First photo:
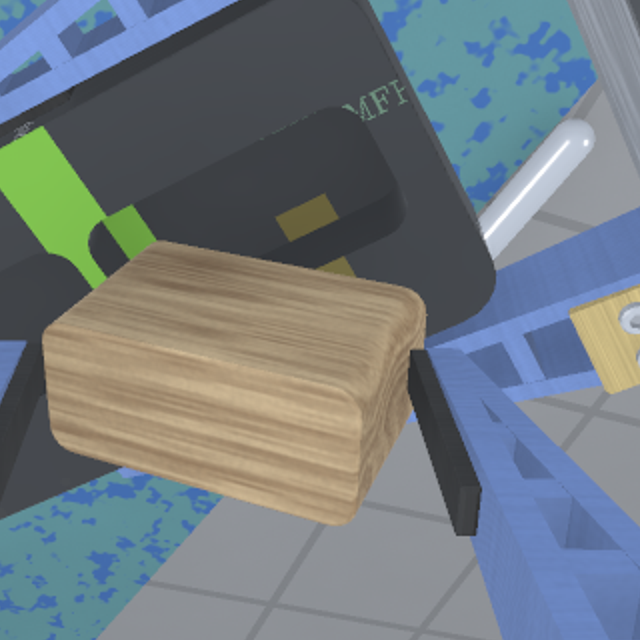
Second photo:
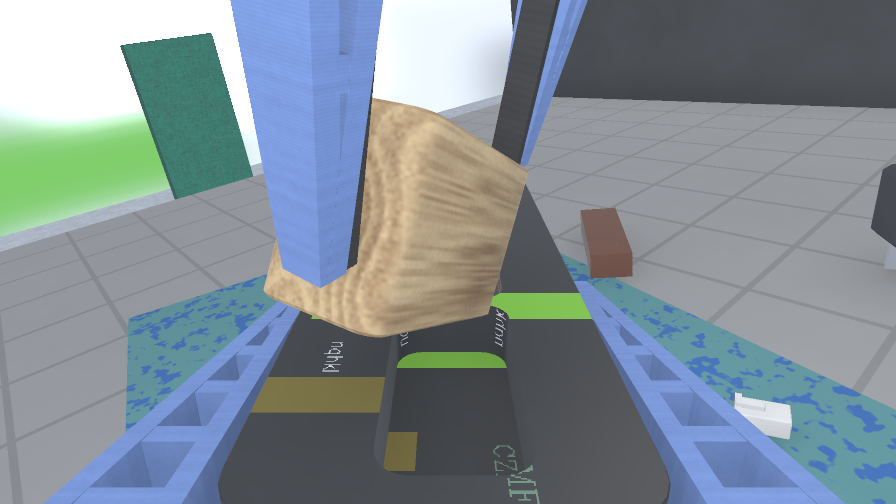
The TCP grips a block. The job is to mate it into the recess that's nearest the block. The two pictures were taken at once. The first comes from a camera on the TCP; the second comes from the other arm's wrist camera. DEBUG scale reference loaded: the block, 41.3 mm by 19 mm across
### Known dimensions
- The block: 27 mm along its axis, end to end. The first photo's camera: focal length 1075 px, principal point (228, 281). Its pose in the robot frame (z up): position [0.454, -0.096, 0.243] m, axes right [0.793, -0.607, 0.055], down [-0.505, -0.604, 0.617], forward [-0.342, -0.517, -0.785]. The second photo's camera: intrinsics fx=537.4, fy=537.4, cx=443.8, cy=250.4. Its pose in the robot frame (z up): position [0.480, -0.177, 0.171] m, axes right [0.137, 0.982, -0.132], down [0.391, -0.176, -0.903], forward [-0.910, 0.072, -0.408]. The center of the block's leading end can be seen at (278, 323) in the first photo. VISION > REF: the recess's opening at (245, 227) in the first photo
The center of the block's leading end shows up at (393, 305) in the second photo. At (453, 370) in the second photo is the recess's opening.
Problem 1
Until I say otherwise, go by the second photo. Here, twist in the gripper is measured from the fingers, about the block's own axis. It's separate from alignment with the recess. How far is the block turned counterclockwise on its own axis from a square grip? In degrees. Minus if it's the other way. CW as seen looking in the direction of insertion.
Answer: 1
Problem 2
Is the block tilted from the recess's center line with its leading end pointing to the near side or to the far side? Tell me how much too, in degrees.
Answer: Near side, 18°
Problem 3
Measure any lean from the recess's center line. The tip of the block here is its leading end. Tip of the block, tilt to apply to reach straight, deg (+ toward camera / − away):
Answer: -18°
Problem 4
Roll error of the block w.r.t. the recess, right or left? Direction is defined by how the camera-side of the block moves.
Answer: Left
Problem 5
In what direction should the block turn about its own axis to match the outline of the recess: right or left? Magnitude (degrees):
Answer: Right, 28°
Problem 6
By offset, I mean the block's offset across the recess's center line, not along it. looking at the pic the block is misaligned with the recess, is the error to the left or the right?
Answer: to the left
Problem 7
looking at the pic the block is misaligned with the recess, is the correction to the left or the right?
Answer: to the right
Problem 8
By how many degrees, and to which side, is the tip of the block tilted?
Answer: 16° to the left
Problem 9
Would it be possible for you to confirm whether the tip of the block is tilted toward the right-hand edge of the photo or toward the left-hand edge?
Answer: It is tilted toward the left-hand edge.
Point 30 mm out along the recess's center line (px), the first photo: (242, 348)
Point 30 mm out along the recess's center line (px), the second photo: (454, 196)
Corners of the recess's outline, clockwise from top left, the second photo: (397, 304), (506, 304), (543, 475), (369, 475)
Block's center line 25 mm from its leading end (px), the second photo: (435, 149)
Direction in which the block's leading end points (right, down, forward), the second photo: [-0.26, 0.96, 0.08]
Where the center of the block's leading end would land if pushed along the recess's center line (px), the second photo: (396, 371)
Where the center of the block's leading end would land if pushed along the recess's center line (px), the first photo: (277, 276)
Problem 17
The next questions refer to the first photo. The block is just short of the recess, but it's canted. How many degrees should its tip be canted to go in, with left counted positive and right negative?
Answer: +23°
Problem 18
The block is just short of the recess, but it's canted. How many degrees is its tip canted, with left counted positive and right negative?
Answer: -23°
